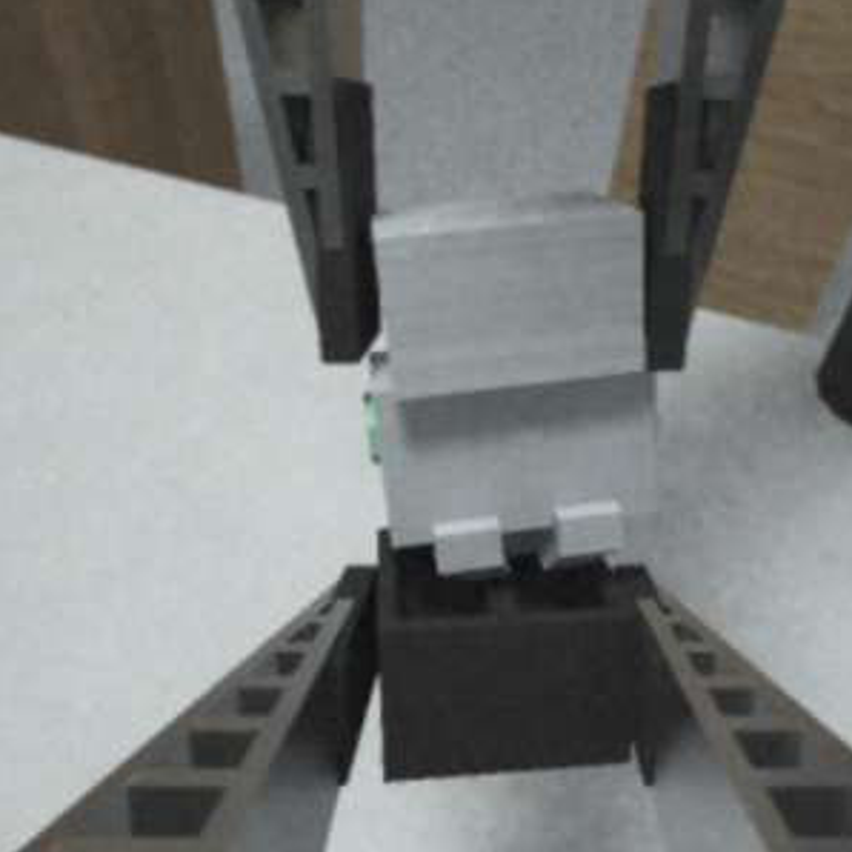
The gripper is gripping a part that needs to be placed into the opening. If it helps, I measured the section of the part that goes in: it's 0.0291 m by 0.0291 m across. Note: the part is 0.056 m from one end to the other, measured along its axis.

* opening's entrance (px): (494, 565)
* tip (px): (518, 546)
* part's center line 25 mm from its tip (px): (508, 411)
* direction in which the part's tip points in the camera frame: [0.07, 0.91, 0.40]
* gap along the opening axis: 2.8 mm
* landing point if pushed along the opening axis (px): (518, 561)
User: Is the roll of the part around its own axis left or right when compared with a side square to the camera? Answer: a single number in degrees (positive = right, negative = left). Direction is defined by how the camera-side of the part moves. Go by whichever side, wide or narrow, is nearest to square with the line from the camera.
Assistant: +7.7
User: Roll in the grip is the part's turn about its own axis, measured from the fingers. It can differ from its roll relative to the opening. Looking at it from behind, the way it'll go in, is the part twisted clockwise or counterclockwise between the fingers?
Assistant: counterclockwise
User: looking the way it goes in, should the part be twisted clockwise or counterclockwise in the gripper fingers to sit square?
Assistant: clockwise
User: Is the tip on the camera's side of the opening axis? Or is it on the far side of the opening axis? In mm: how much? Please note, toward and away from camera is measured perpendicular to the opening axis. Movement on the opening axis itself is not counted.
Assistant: far side, 2.1 mm
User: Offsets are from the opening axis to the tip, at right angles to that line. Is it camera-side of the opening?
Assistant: No.
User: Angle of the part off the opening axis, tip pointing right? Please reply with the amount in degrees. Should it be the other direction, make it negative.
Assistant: +4.6
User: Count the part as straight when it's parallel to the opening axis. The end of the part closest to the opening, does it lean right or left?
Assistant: It leans right.
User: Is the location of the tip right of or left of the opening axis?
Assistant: right
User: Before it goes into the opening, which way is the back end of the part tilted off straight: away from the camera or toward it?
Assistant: The back end is tilted 6.2° toward the camera.
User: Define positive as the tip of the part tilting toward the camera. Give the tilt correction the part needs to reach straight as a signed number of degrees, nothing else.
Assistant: 6.2
